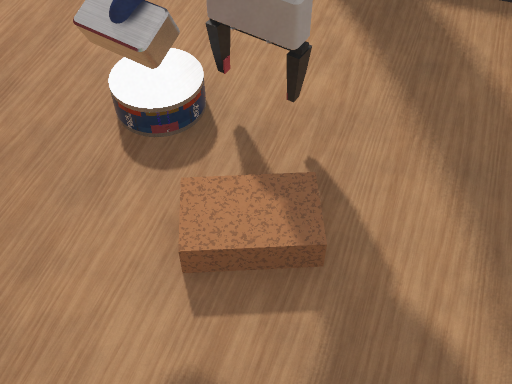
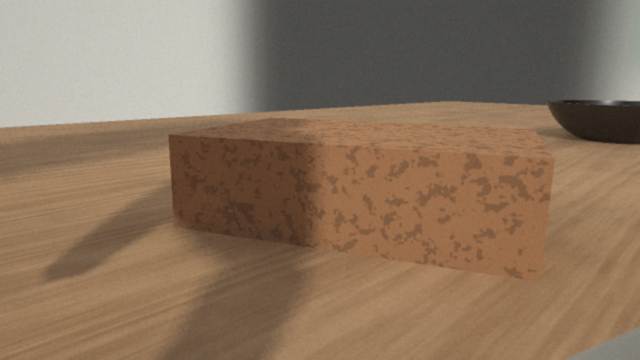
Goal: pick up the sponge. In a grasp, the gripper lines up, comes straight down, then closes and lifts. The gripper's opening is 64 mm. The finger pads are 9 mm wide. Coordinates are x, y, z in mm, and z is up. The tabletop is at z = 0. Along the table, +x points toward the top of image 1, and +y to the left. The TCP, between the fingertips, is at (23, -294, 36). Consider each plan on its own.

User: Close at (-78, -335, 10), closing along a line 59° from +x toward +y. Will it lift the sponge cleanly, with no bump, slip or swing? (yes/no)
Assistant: no

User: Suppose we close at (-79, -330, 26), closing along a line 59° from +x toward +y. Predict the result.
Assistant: It slips out as the fingers close.

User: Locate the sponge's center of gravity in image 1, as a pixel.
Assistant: (250, 221)
